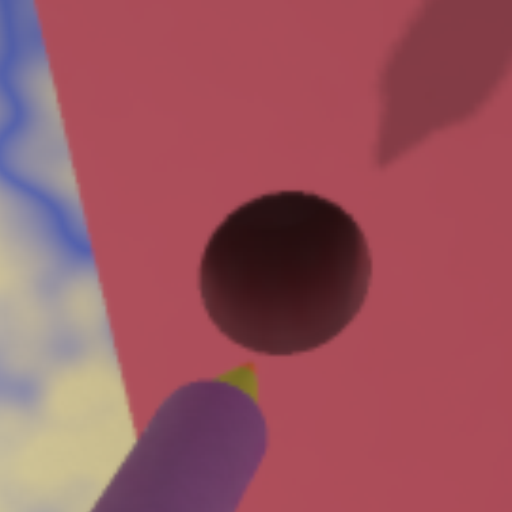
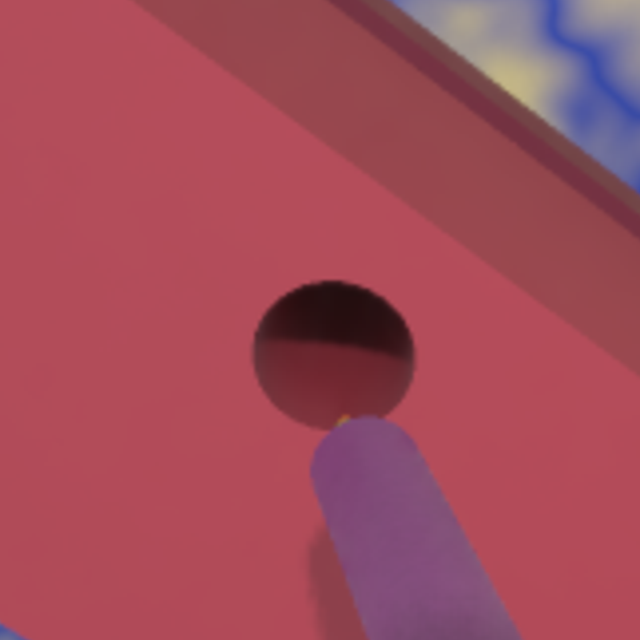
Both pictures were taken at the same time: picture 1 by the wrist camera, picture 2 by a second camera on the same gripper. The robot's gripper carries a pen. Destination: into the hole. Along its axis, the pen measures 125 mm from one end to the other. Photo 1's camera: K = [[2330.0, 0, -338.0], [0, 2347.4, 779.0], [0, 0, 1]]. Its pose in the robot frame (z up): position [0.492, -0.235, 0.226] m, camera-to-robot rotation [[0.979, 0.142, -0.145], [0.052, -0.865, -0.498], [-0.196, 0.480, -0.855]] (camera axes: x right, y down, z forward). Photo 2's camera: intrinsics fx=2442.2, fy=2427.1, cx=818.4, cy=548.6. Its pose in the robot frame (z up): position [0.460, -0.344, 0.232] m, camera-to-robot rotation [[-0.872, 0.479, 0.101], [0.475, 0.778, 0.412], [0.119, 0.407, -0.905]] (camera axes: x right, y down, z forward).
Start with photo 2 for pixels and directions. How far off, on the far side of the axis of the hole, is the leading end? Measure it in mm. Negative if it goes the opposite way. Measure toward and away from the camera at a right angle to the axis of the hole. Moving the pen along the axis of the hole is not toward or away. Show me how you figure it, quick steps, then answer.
Photo 2: leading end at (344, 421), hole at (334, 357)
Photo 1: leading end at (250, 366), hole at (284, 274)
Let g be the gap along the axis, d the offset away from photo 2's camera, and s the offset to the right in photo 2
s ≈ 1.7 mm
In photo 2 it looks 4.7 mm out along the axis: 0.34 g + 0.94 d - 0.01 s = 4.7
In photo 1 it looks 6.1 mm out along the axis: 0.29 g - 0.51 d - 0.81 s = 6.1
Solving: g = 21.2 mm, d = -2.6 mm
Final answer: -2.6
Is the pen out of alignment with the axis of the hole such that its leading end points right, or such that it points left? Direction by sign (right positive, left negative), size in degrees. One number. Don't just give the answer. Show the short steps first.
Leading end at (344, 421)
30 mm back along its center line: (394, 531)
If it were straight, that would be at (318, 588)
The difference has a component of 65.1 px right
At about 15.82 px/mm, that's 65.1 / 15.82 = 4.1 mm
Its rear end leans asin(4.1 / 30) = 8° that way, so its leading end points left
Final answer: -8
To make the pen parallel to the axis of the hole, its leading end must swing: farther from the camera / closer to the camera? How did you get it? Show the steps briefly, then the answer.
Leading end at (344, 421)
30 mm back along its center line: (394, 531)
If it were straight, that would be at (318, 588)
The difference has a component of 63.8 px closer to the camera
At about 14.08 px/mm, that's 63.8 / 14.08 = 4.5 mm
Its rear end leans asin(4.5 / 30) = 9° that way, so its leading end points farther from the camera
Final answer: closer
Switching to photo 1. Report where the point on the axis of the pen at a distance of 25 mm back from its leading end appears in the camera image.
(176, 491)
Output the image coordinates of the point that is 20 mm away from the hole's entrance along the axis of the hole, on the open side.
(293, 356)
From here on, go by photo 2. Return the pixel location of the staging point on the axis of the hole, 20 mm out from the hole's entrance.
(318, 444)
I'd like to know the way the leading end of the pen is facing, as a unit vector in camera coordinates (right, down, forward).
[-0.28, -0.29, 0.92]
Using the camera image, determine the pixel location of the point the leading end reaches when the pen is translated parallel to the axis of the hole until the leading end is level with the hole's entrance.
(359, 331)
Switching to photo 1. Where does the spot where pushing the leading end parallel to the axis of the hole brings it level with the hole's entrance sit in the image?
(245, 280)
